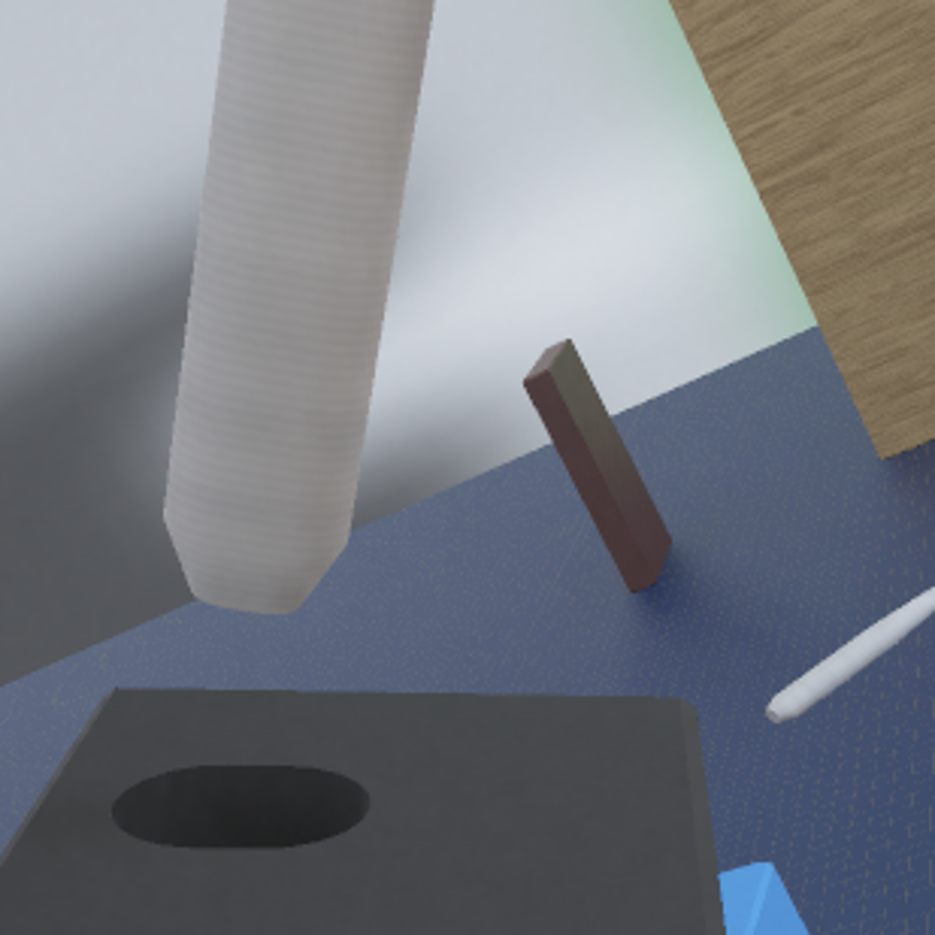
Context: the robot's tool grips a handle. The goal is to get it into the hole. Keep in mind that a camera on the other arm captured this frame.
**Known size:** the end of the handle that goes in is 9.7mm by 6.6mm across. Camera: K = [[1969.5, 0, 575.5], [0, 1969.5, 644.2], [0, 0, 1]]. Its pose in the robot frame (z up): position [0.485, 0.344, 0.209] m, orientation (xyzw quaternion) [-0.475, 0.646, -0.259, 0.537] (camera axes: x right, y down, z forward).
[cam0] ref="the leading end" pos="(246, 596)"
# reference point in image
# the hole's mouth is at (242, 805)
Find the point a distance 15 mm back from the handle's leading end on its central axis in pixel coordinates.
(285, 324)
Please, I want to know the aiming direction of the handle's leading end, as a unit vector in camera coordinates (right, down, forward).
[-0.19, 0.91, 0.37]
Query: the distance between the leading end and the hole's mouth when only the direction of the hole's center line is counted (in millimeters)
13
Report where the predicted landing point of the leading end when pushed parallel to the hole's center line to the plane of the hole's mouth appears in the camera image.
(256, 823)
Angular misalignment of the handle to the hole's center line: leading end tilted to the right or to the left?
Left
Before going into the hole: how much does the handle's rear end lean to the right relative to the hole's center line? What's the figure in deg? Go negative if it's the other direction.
10
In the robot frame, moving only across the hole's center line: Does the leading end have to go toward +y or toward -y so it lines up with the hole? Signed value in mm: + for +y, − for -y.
1
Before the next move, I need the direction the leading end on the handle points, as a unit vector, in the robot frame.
[0.04, 0.61, -0.79]
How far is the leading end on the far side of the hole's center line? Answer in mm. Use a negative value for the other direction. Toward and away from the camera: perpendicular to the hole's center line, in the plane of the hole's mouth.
-3
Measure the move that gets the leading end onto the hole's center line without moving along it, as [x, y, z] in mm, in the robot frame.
[2.4, 1.1, 0.6]
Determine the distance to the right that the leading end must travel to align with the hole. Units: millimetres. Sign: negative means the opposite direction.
-1
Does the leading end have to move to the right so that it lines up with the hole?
No
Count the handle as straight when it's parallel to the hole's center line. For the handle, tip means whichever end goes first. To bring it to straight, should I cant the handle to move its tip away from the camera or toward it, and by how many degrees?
Tip toward the camera, 4°
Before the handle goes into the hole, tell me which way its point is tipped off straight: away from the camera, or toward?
Away
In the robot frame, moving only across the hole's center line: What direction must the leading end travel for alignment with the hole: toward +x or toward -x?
+x
